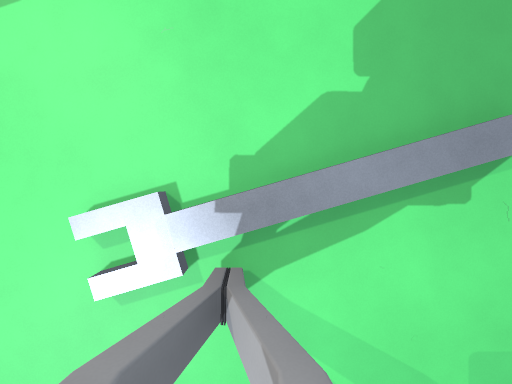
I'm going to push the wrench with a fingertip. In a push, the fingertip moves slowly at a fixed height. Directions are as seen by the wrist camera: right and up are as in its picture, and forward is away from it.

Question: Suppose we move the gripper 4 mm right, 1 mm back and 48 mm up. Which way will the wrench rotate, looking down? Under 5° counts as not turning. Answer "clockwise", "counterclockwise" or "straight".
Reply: clockwise

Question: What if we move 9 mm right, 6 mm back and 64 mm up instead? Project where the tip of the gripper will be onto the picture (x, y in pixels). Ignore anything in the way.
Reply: (246, 152)

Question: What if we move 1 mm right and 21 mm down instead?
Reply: (230, 325)

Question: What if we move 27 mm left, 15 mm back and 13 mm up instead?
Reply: (163, 263)
